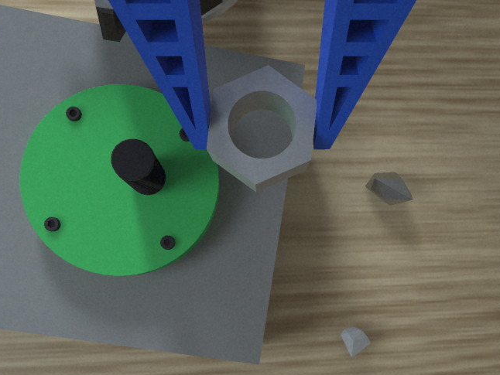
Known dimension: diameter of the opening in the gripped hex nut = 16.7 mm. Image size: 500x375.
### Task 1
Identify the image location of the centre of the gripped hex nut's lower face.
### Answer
[262, 139]
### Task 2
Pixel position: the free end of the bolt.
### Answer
[132, 159]
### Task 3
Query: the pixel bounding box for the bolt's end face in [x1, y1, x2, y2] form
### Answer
[111, 139, 152, 178]
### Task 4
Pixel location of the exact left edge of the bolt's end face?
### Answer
[111, 158]
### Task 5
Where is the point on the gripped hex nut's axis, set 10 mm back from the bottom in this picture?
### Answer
[261, 128]
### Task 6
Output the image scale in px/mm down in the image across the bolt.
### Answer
2.7
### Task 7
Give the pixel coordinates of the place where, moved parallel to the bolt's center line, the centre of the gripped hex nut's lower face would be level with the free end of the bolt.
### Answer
[252, 171]
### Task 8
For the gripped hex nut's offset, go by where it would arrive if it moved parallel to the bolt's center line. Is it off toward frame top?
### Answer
No
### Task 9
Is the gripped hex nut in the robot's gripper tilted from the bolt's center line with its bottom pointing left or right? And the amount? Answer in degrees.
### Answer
Right, 5°
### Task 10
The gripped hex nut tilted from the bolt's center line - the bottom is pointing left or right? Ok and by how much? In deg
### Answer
Right, 5°
